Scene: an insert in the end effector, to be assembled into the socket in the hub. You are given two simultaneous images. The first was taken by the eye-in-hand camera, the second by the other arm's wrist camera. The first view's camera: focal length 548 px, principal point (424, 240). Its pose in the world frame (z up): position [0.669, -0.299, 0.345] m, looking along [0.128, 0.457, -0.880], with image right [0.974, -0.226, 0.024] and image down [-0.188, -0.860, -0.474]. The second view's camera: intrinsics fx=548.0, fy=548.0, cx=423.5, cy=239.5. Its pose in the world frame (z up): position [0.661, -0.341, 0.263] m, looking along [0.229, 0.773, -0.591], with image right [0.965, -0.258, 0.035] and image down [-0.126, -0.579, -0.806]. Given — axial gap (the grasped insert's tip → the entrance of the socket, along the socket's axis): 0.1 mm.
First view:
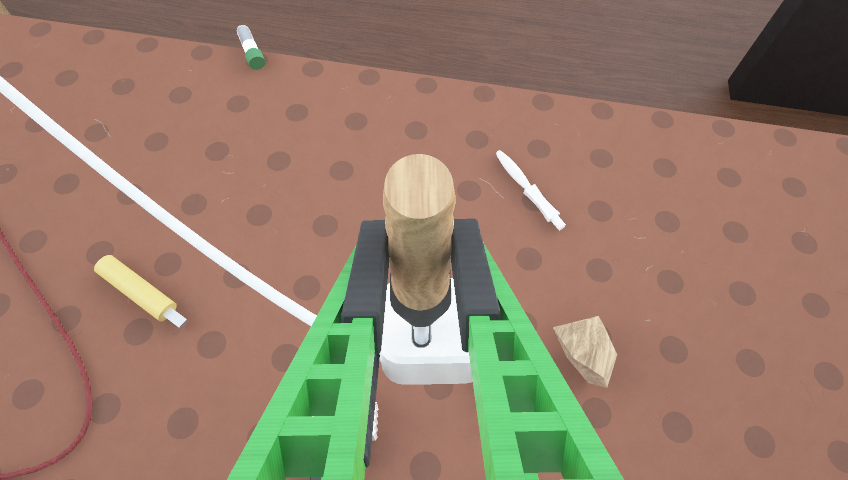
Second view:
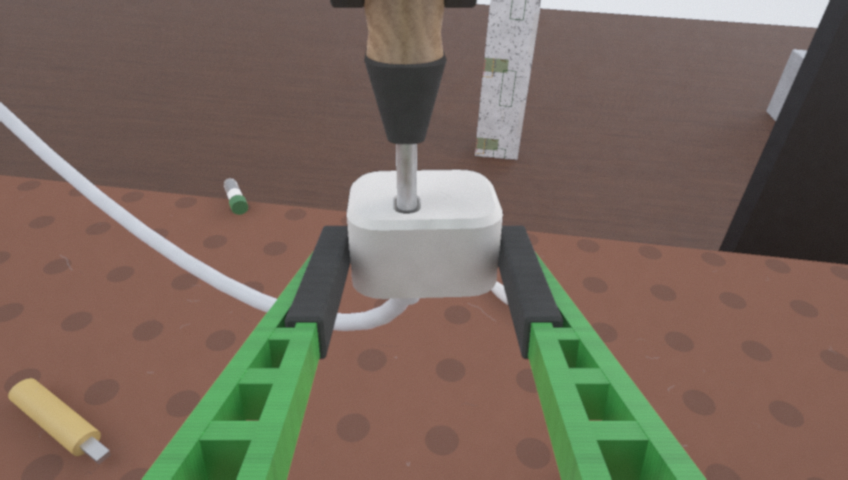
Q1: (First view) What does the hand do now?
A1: It's lined up and straight, so slide it straight in.

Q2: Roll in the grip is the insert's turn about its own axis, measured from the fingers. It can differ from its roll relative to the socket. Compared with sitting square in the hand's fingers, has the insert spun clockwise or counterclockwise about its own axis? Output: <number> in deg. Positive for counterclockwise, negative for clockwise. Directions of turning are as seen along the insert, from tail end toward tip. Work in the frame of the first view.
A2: 0
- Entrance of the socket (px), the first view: (421, 332)
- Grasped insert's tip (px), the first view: (421, 332)
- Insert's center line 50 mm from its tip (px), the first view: (419, 220)
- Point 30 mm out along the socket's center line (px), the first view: (420, 274)
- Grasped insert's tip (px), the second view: (406, 202)
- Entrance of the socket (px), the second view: (406, 203)
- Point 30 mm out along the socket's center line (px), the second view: (404, 43)
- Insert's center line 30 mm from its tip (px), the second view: (404, 42)
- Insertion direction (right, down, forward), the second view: [0.00, 0.86, 0.51]
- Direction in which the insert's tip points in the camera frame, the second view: [0.00, 0.86, 0.51]
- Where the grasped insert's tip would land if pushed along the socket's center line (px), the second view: (406, 203)
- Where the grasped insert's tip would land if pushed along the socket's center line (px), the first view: (421, 332)

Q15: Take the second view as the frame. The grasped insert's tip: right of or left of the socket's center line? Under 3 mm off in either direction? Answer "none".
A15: none
